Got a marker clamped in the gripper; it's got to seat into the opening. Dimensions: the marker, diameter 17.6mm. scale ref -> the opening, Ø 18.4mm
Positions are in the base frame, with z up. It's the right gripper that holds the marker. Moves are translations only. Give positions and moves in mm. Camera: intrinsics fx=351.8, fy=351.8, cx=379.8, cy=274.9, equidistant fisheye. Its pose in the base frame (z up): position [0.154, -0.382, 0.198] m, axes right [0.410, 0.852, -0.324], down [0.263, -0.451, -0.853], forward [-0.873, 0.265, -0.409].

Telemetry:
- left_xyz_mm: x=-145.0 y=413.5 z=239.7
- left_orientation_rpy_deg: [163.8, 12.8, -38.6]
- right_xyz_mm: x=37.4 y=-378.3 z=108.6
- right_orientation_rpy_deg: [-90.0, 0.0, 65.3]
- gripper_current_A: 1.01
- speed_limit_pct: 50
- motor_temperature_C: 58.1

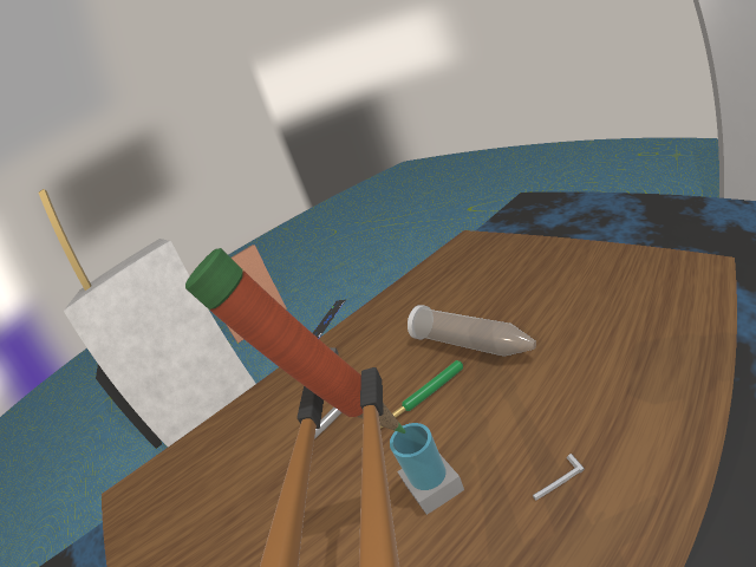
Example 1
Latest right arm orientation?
[-90.0, 0.0, 65.3]
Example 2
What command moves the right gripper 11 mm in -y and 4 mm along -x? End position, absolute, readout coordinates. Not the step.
x=33.4 y=-389.3 z=108.6
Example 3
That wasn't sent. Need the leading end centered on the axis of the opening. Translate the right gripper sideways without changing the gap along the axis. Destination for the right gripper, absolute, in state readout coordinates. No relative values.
x=36.7 y=-377.2 z=108.6
